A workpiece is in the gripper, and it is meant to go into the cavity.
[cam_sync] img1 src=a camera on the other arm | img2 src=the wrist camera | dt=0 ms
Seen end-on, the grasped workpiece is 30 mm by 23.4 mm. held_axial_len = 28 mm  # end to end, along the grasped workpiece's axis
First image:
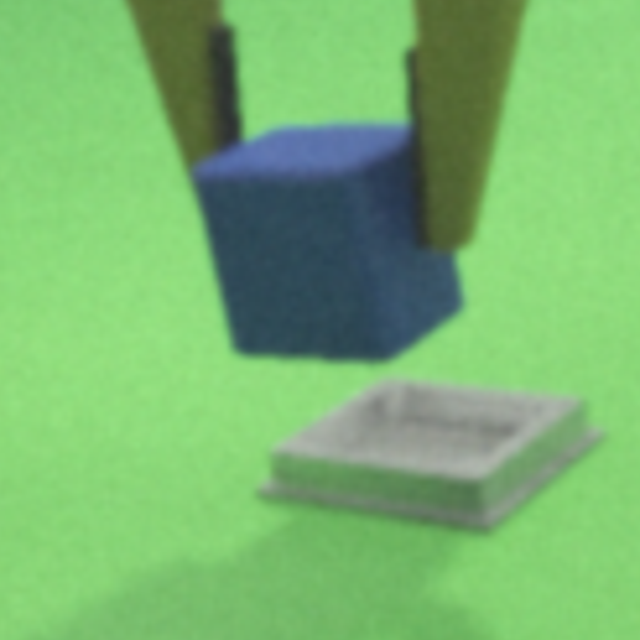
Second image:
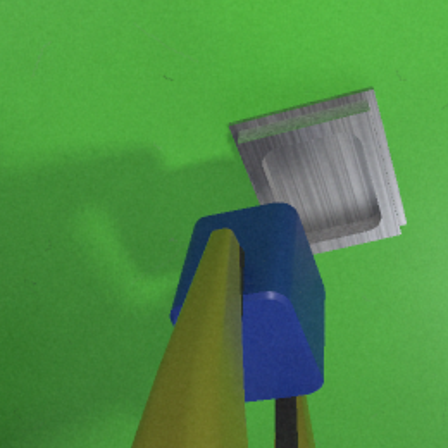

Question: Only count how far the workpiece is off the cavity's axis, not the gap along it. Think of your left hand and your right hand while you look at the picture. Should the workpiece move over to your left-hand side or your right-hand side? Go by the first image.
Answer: It should move over to the right-hand side.
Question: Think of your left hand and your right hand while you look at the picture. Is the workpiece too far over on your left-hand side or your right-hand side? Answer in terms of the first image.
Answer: It's too far over on the left-hand side.
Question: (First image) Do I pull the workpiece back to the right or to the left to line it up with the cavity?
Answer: right
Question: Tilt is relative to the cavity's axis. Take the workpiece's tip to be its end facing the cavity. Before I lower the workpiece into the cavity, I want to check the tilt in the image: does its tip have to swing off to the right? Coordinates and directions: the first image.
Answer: No
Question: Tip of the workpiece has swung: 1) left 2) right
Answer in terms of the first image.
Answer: 2
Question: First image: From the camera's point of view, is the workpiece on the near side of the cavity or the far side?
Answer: The near side.
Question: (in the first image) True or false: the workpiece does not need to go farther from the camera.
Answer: False
